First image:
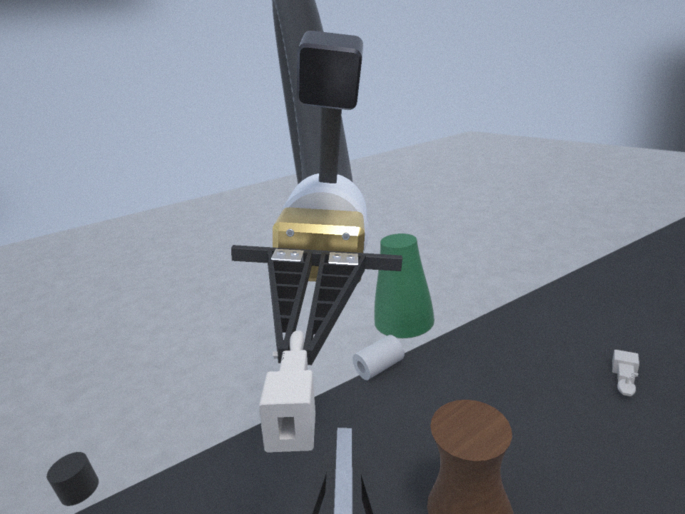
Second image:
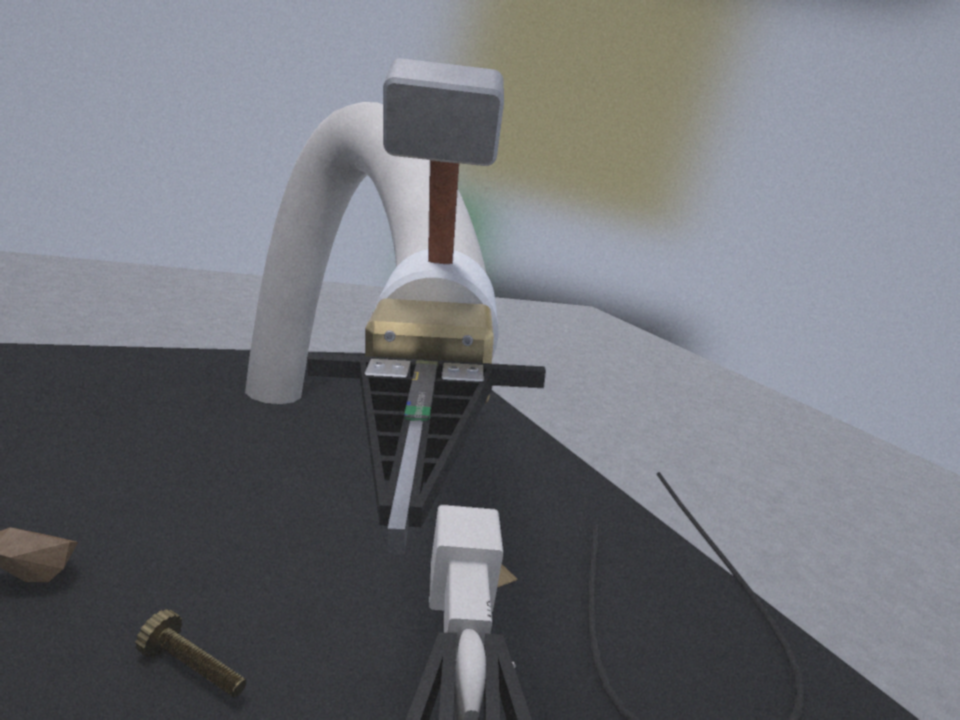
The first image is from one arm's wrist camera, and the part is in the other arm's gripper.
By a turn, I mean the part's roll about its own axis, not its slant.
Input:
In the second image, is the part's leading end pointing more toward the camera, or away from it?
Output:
Away
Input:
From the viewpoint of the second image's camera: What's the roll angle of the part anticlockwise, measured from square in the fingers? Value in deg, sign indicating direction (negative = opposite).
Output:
-5
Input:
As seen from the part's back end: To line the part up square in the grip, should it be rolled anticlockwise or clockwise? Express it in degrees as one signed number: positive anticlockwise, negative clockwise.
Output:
5
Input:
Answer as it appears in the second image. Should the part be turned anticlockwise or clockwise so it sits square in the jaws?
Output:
Anticlockwise
